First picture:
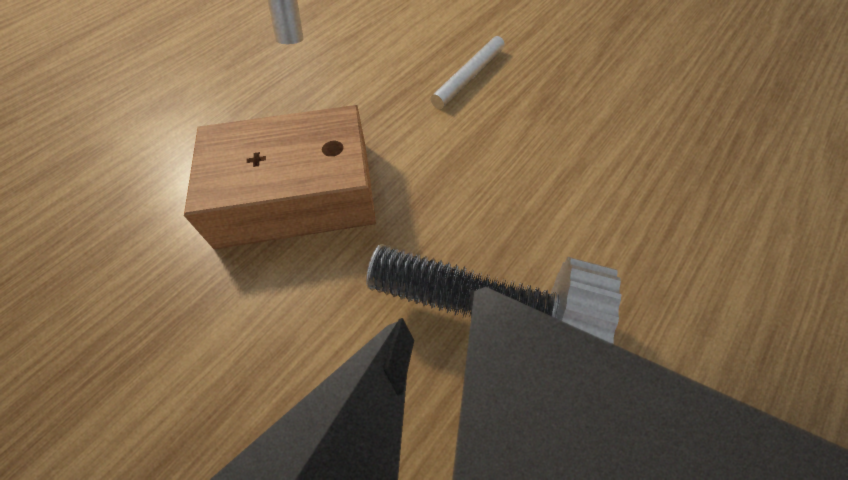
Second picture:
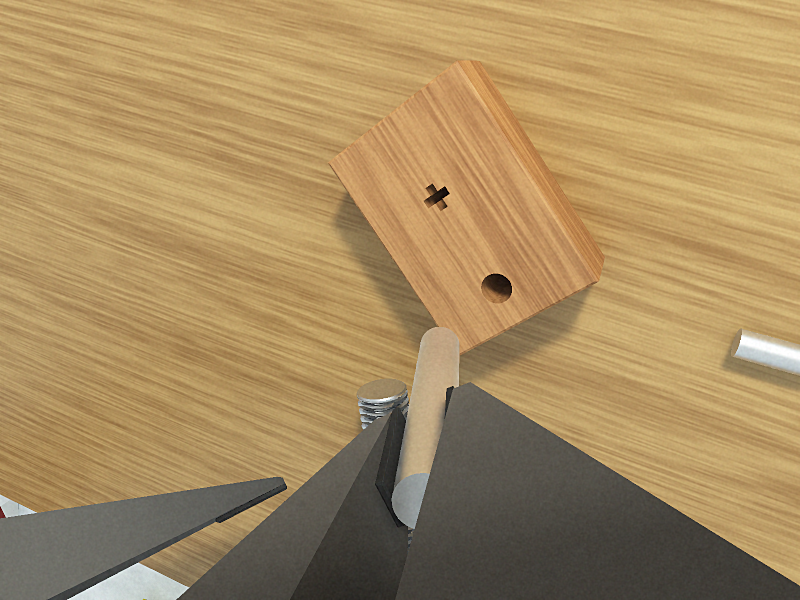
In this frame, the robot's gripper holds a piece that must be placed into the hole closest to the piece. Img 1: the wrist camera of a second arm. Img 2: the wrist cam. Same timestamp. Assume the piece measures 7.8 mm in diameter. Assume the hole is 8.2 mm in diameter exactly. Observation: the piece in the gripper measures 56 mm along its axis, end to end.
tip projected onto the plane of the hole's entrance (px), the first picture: x=325, y=150
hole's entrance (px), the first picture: x=332, y=148
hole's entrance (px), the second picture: x=496, y=288
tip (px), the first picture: x=289, y=39
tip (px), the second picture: x=439, y=345

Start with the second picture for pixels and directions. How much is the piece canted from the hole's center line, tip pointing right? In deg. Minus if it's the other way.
-14.7

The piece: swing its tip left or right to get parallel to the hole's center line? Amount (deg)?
14.7° right
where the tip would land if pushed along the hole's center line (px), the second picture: x=489, y=280
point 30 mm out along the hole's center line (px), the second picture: x=467, y=329
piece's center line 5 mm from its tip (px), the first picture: x=286, y=20
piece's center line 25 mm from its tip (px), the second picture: x=434, y=396
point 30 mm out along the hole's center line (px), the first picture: x=312, y=81

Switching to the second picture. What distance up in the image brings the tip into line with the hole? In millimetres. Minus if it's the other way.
-2.1

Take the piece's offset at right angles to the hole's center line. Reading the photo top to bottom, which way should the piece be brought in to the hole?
Toward the bottom

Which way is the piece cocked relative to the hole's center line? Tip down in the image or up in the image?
down

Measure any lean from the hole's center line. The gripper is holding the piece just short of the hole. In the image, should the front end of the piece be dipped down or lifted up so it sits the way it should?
up

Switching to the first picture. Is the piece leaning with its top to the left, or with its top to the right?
Top to the right
